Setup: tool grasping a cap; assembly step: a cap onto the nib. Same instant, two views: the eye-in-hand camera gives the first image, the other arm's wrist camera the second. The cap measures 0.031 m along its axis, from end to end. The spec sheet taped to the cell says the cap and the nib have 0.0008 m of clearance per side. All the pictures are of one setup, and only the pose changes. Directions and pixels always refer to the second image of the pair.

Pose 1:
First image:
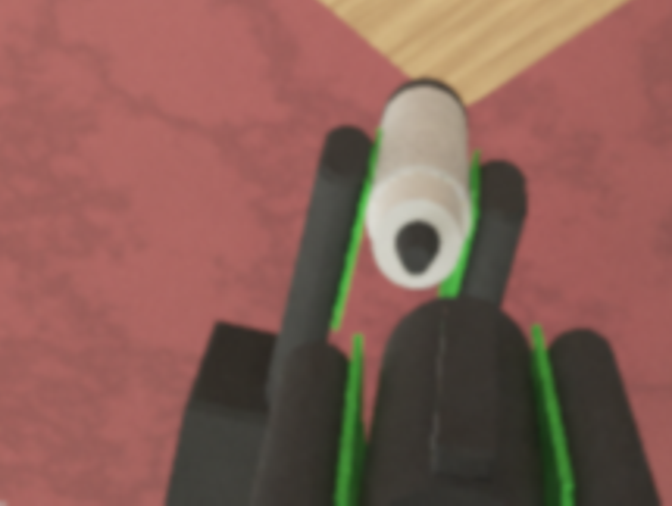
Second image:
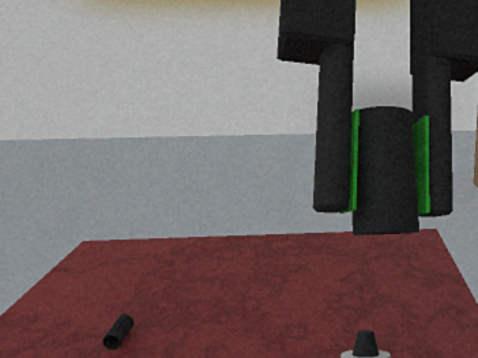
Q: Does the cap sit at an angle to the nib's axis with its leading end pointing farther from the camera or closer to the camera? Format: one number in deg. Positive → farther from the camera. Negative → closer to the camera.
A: 0
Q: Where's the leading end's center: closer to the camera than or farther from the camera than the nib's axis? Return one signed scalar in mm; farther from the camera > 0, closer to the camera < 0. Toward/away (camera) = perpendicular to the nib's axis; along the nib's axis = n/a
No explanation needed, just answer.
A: 0
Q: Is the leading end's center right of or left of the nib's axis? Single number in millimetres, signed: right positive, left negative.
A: +5

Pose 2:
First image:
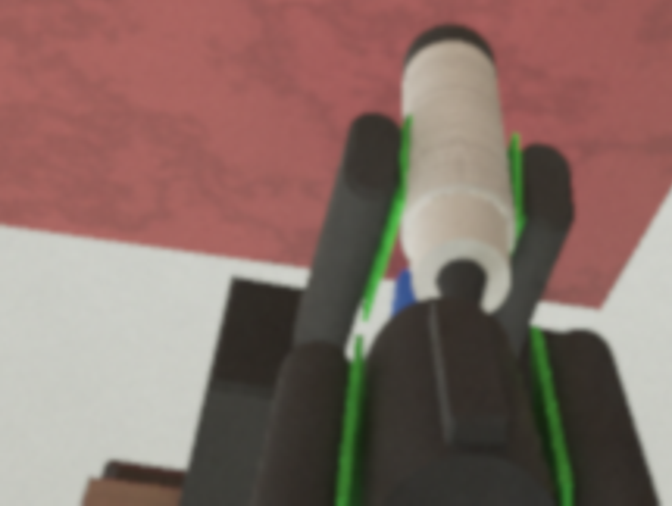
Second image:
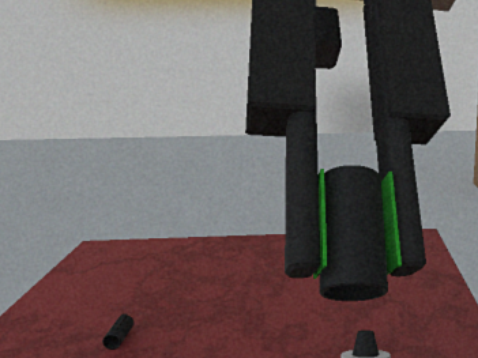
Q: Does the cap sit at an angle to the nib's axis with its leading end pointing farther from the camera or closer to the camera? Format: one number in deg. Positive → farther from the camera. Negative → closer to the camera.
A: -20
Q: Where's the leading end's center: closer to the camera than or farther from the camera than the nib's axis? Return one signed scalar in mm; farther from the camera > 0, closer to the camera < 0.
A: -1
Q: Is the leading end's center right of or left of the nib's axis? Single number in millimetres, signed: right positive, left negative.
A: -3

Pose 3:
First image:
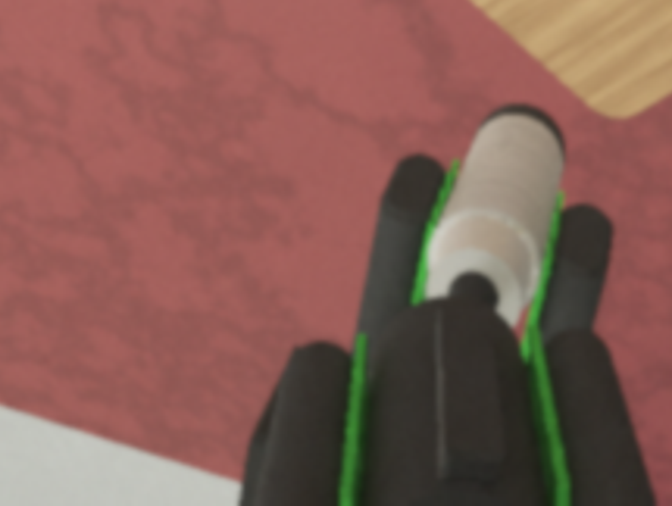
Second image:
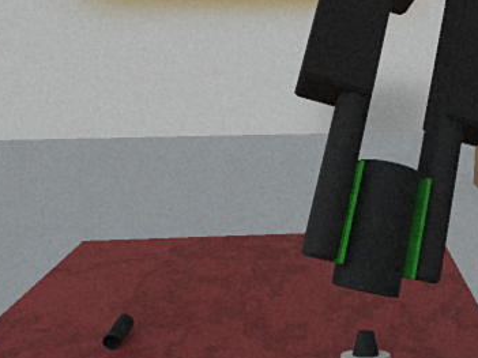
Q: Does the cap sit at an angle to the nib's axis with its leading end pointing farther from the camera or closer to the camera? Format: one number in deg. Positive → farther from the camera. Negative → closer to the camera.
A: -3
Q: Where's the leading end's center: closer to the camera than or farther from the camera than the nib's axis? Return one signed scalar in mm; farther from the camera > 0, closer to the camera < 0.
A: -1
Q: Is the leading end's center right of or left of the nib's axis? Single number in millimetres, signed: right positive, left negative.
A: 0
